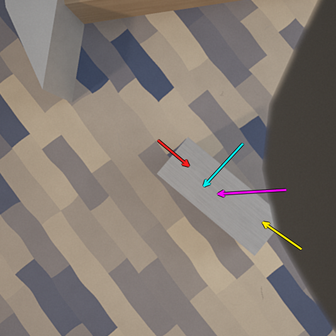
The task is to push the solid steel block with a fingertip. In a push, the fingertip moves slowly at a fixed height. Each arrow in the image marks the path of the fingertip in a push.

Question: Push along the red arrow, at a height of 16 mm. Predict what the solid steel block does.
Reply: It slides along with almost no turn.
